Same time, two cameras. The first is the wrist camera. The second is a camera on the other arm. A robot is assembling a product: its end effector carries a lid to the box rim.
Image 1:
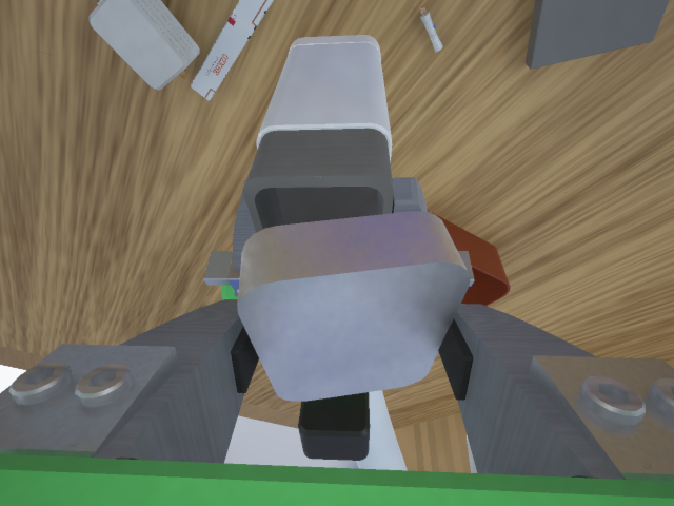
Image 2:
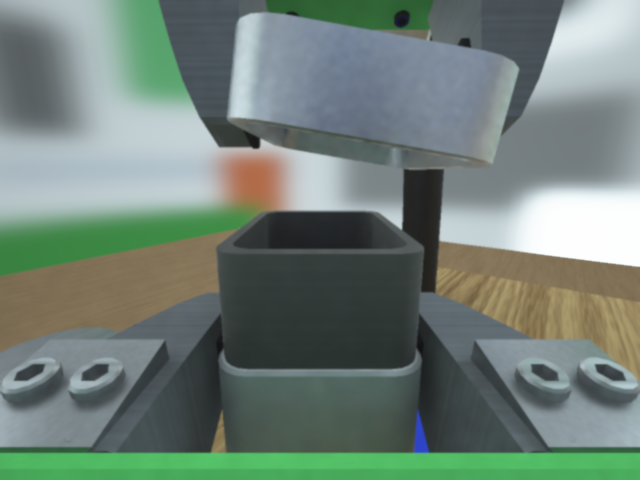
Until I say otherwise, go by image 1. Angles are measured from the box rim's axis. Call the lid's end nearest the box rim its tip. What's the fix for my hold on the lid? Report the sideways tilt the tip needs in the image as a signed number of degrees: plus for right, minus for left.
10°
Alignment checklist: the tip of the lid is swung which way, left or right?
left
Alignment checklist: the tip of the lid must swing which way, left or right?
right
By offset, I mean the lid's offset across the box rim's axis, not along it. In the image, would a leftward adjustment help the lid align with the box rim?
Yes
